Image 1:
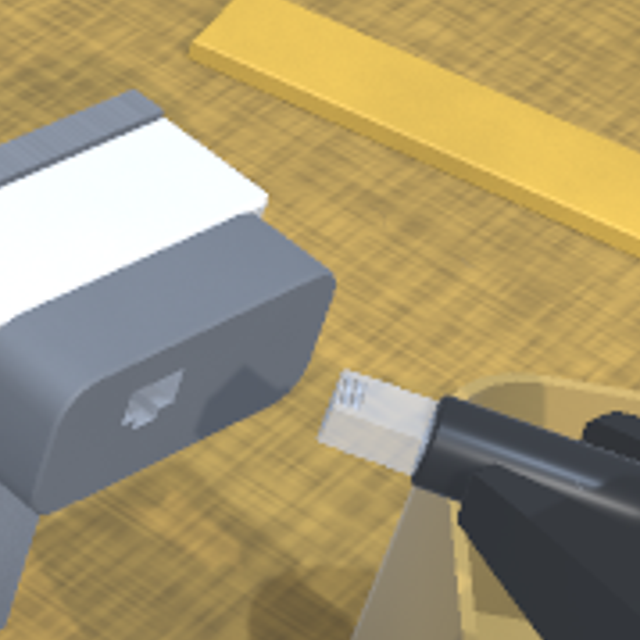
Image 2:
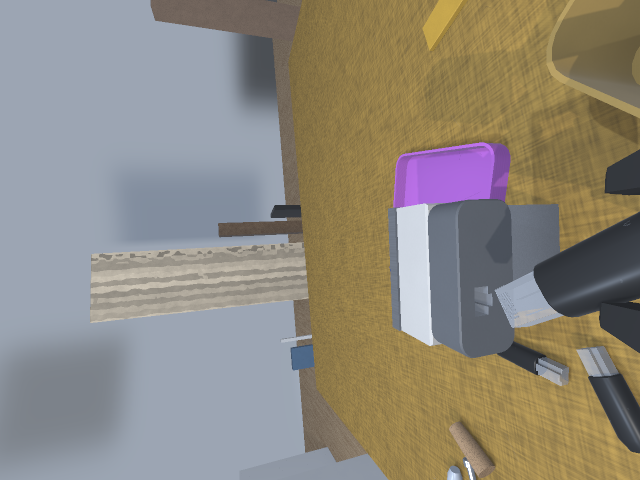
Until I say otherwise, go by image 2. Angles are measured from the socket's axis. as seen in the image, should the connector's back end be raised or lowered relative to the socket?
it should be lowered.

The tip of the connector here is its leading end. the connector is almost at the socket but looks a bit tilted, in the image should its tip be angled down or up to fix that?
its tip should be angled up.

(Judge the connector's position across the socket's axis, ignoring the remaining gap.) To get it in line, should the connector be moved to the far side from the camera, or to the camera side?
To the far side from the camera, 17.5 mm.

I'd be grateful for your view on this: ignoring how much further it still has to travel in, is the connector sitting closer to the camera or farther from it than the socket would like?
closer

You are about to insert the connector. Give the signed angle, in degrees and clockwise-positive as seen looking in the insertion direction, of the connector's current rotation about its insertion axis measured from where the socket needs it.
+5°

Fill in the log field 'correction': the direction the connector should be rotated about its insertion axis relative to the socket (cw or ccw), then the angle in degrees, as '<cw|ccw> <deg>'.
ccw 5

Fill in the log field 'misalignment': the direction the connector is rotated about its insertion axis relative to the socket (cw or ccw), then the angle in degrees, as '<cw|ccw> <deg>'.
cw 5
